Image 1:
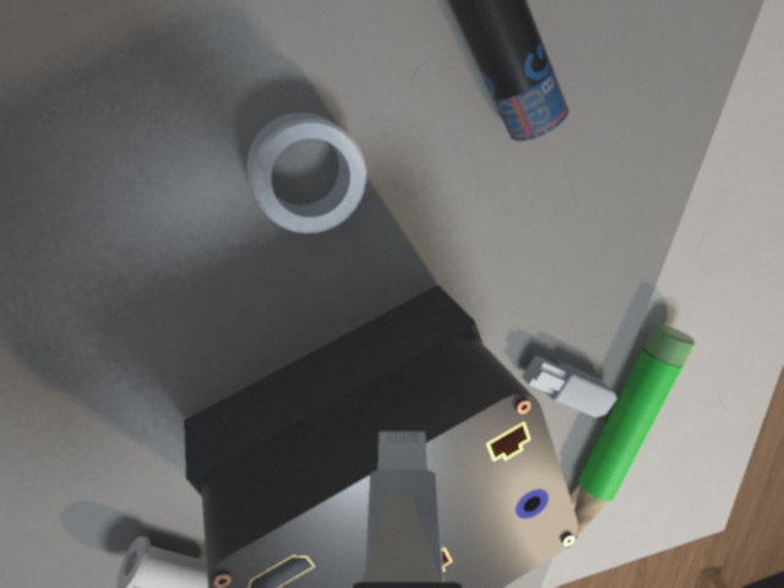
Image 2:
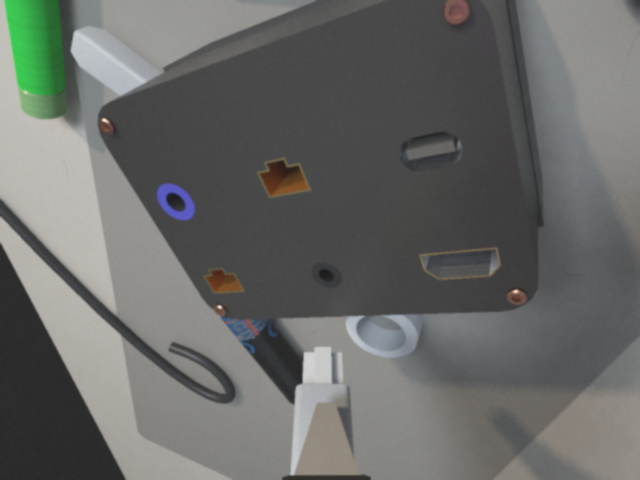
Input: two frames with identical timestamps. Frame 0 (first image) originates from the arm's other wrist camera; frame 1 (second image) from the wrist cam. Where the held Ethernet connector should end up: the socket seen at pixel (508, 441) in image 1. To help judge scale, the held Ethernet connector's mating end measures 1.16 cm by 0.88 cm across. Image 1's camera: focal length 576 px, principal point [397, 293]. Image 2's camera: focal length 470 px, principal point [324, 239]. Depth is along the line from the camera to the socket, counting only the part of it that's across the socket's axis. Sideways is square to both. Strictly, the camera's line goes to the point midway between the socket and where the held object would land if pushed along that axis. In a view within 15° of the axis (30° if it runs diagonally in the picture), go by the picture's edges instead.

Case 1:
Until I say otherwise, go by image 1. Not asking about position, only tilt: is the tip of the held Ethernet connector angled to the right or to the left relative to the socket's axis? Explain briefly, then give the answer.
Tip at [402, 440]
10 mm back along its center line: [402, 471]
If it were straight, that would be at [416, 466]
The difference has a component of 14.3 px to the left
At about 4.18 px/mm, that's 14.3 / 4.18 = 3.4 mm
Its tail end leans asin(3.4 / 10) = 20° that way, so its tip points to the right
Answer: right
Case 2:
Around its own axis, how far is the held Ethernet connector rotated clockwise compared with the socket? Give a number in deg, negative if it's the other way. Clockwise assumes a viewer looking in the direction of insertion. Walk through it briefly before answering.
Across its tip, its midline runs from [379, 440] to [424, 440]
Matched to the socket, that would run from [380, 445] to [423, 434]
So it's rolled about 20° clockwise
Answer: 20
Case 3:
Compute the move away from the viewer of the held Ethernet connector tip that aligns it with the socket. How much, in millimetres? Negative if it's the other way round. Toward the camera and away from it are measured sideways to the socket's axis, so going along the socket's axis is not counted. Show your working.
Image 1: tip at [402, 440], socket at [508, 441]
Image 2: tip at [323, 359], socket at [223, 283]
Let g be the gap along the axis, d the offset away from image 1's camera, and s the offset to the right in image 1
s ≈ -23.9 mm
In image 1 it looks -16.5 mm out along the axis: 0.76 g + 0.64 d + 0.06 s = -16.5
In image 2 it looks 1.2 mm out along the axis: 0.8 g - 0.28 d + 0.53 s = 1.2
Solving: g = 6.4 mm, d = -31.2 mm
Answer: 31.2
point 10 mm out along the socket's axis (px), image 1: [526, 463]
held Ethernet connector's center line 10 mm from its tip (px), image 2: [323, 384]
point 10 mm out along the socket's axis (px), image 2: [208, 304]
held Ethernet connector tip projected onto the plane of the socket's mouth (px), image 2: [329, 344]
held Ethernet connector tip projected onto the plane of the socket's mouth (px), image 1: [393, 425]
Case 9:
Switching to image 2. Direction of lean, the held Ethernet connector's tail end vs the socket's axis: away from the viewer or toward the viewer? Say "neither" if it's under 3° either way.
toward
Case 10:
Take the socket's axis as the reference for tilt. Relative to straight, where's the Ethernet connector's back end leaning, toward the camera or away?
It's leaning toward the camera.
